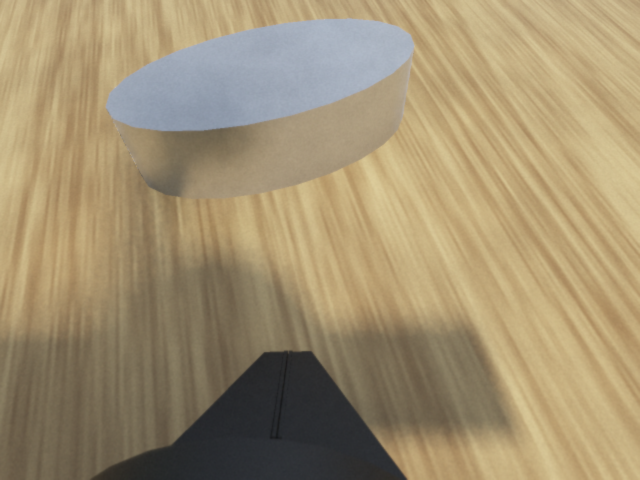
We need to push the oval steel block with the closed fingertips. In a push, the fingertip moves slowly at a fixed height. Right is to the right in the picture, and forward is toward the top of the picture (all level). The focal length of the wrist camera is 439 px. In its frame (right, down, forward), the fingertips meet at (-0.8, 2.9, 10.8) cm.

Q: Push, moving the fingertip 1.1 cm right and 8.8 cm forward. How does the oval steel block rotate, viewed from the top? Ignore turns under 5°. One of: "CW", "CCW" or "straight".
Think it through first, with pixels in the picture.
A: The push goes from (288, 358) to (328, 119).
In the picture, it goes mostly up.
The center of mass is at (272, 106). Projected to the push's height, it's at (275, 121).
The push's line passes right of the center of mass.
Pushing up, right of the center of mass, turns it counterclockwise.
Answer: CCW
